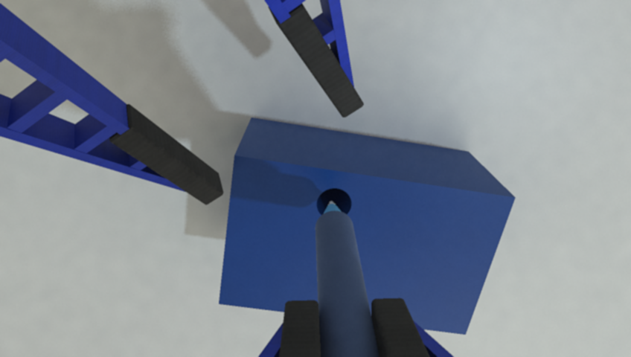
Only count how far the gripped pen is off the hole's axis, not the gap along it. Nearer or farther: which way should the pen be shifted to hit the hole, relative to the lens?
Farther
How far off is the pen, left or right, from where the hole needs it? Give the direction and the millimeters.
0.8 mm left
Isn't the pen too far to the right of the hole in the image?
No
